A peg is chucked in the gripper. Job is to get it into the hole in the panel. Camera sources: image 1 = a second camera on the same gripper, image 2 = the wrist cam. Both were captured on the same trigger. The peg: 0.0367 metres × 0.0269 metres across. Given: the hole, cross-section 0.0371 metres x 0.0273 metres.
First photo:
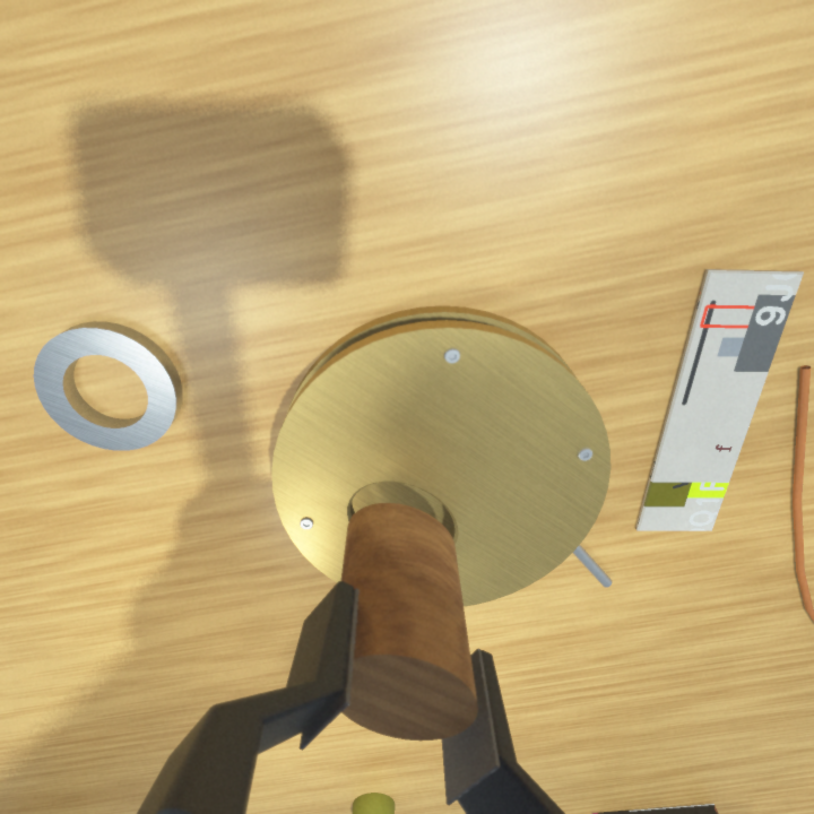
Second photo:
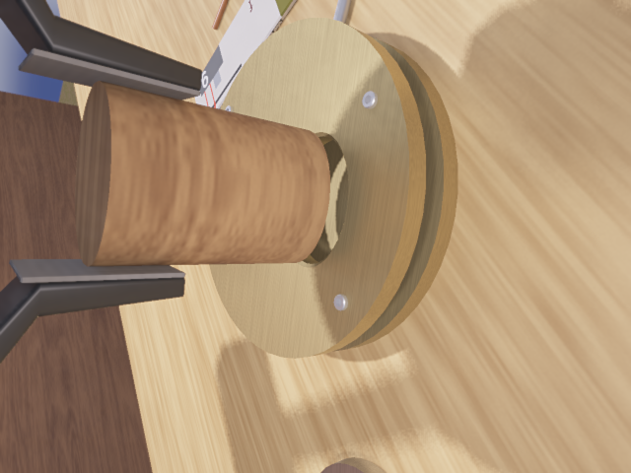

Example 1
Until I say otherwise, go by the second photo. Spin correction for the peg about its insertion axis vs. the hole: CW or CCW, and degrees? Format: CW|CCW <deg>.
CW 2
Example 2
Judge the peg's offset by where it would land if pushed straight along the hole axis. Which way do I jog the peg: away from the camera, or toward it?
away
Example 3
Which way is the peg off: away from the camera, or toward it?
toward
